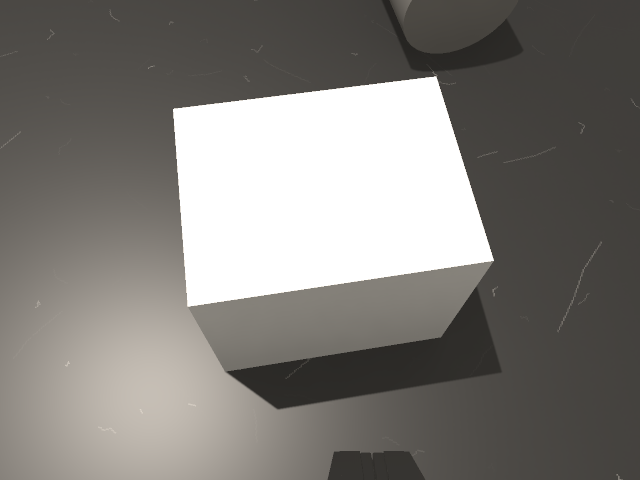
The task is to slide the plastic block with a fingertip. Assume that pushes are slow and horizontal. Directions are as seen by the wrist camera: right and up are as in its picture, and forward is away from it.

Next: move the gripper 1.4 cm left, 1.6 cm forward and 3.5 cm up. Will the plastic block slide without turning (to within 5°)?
No.

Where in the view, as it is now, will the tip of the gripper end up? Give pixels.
[294, 265]

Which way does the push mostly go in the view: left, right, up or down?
up

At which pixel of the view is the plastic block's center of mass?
[322, 235]
